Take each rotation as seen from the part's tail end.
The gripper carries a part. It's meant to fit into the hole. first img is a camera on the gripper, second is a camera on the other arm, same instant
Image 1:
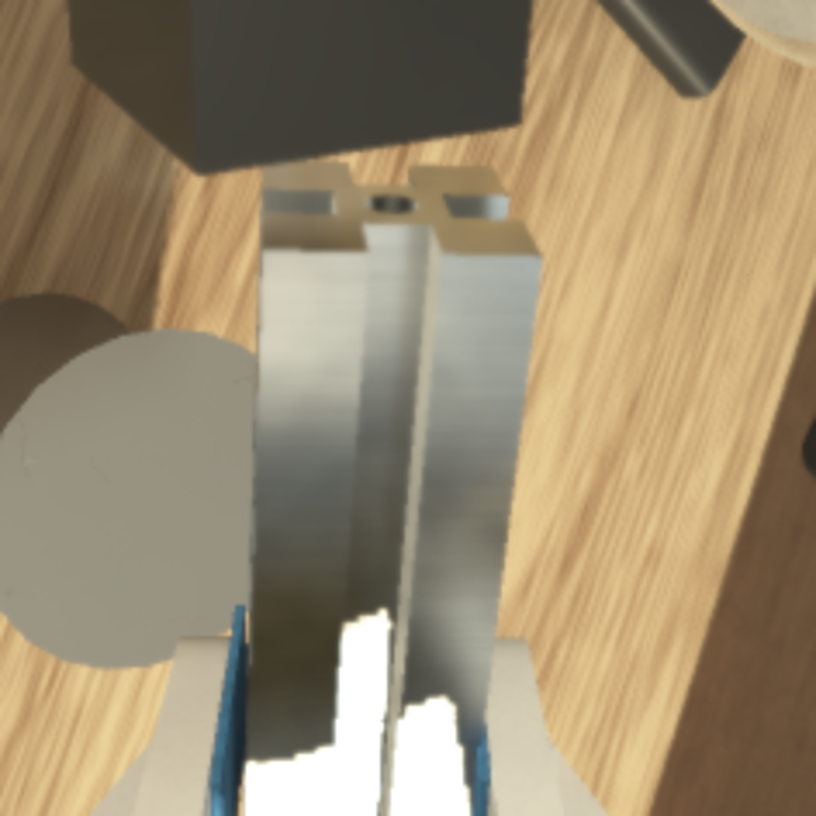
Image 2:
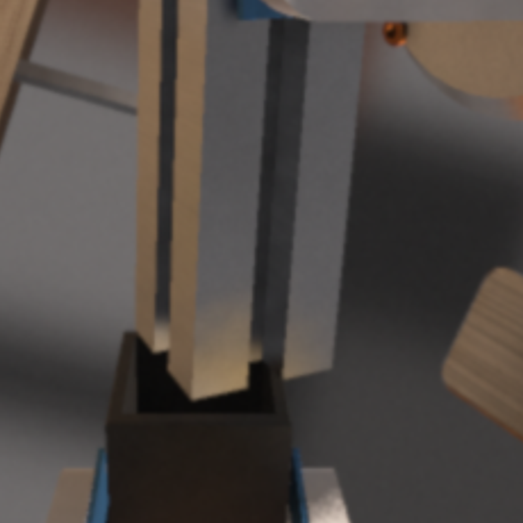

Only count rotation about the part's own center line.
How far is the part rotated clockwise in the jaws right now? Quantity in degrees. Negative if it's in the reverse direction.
5

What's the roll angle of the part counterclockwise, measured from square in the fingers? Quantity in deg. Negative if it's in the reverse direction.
-5

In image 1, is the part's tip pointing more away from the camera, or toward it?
toward
